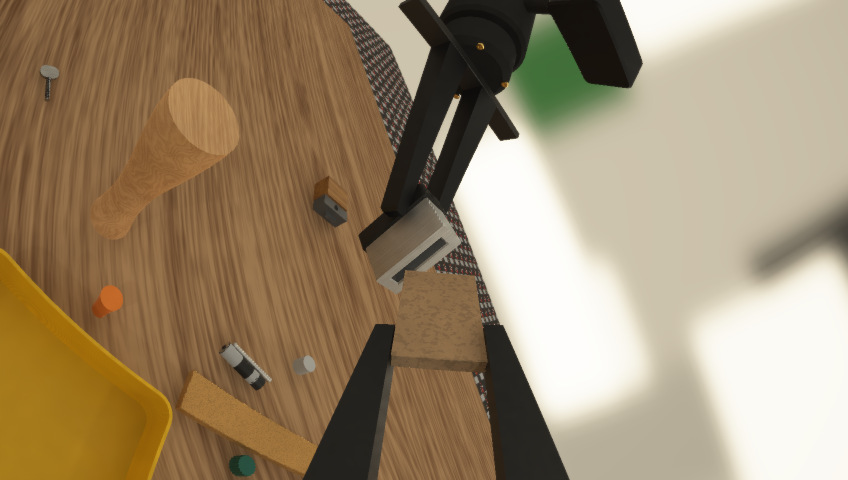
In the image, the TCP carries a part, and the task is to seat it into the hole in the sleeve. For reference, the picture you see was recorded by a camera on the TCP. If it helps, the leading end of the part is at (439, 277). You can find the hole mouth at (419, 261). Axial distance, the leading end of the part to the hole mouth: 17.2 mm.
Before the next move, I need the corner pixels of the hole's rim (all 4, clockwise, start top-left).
(391, 278), (441, 238), (447, 244), (398, 283)

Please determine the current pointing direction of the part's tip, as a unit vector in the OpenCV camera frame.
[0.04, -0.39, 0.92]

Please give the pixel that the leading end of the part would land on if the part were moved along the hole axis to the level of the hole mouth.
(427, 253)

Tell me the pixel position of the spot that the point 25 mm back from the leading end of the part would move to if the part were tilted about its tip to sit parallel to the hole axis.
(461, 319)

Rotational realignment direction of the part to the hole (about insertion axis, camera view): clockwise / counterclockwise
counterclockwise

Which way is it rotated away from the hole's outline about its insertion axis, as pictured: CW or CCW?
CW

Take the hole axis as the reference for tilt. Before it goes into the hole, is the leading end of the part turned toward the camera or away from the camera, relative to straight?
away

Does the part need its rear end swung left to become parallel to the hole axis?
no

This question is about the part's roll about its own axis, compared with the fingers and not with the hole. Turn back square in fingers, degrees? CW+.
-5°

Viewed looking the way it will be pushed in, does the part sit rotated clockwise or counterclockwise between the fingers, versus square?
clockwise

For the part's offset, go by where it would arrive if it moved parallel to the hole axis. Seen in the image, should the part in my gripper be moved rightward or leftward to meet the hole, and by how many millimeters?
Leftward, 5.2 mm

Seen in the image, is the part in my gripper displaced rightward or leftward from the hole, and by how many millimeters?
Rightward, 5.2 mm

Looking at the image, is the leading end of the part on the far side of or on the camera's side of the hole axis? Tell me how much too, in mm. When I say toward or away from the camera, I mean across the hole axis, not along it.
2.9 mm to the camera's side

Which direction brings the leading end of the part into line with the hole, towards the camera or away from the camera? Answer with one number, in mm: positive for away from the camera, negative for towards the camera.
2.9
